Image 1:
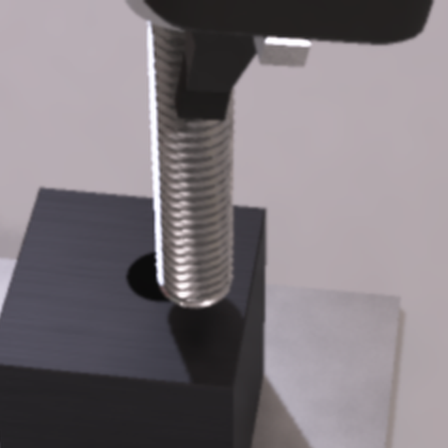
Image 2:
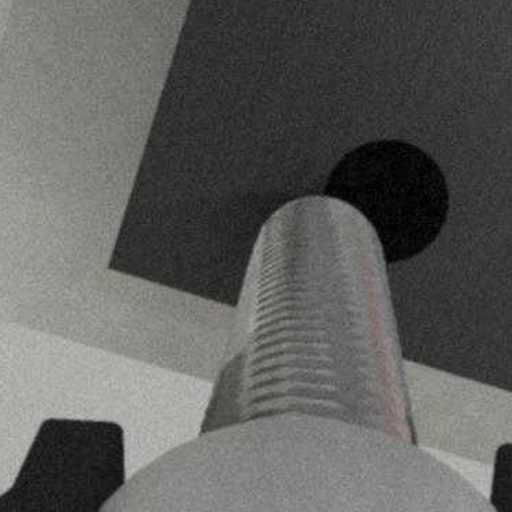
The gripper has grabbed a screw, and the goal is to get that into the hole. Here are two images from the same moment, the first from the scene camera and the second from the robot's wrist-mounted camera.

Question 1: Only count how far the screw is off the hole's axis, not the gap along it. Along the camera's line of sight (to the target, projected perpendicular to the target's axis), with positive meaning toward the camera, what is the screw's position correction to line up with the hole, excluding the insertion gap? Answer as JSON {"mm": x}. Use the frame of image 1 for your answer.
{"mm": -10.3}
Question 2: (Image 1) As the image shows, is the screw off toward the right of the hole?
Yes
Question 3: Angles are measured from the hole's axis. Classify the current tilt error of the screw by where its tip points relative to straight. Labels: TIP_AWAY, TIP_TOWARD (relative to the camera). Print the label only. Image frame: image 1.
TIP_AWAY
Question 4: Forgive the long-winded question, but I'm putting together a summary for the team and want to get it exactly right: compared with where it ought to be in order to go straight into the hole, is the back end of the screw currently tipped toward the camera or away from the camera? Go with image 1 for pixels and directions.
Toward
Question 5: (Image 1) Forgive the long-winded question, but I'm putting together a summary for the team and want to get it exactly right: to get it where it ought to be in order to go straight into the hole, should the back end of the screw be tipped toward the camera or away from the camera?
Away
